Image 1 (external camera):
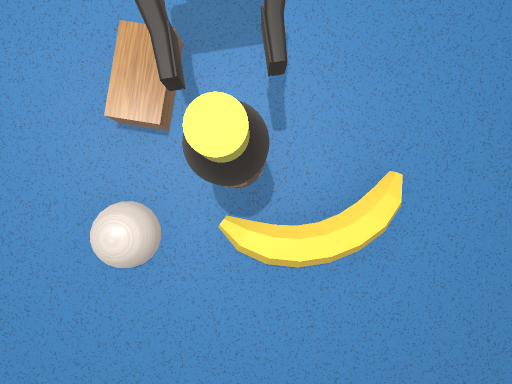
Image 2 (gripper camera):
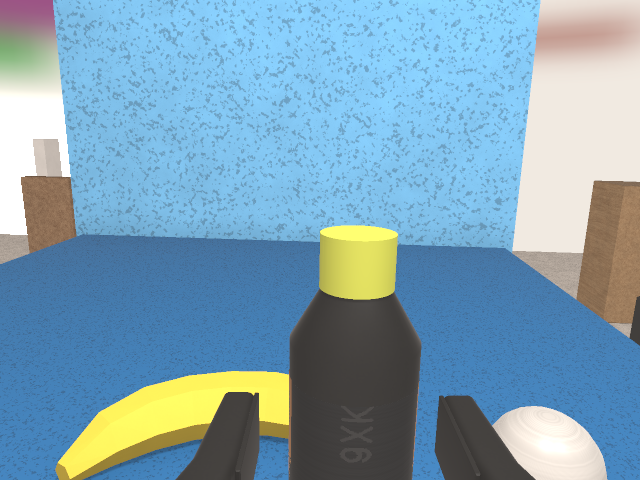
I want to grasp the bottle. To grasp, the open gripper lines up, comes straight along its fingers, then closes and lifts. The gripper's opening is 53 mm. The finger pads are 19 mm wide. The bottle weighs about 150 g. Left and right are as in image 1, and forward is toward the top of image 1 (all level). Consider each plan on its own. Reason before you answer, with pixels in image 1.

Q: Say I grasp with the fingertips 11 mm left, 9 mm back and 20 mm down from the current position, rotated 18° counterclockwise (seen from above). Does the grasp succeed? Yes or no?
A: Open fingertips: (176, 118) and (247, 84)
Their height above the table: 66 mm
Way in: clear.
Between the pads: nothing. They close 10 mm short of it.
Answer: No

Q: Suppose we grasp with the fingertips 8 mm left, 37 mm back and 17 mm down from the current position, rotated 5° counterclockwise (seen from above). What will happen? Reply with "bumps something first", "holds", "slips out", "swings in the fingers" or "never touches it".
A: Open fingertips: (176, 153) and (254, 134)
Their height above the table: 70 mm
Way in: a finger hits the bottle at (251, 114).
Answer: bumps something first

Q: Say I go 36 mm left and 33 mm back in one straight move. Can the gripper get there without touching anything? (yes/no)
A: Path of the gripper's tip: (225, 76) to (165, 131)
Height above the table: 87 mm to 87 mm
After 30 mm, a finger hits the bottle at (231, 98).
Answer: no

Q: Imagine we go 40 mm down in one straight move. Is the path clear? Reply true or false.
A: Path of the gripper's tip: (225, 76) to (231, 98)
Height above the table: 87 mm to 46 mm
Nothing is in the way.
Answer: true
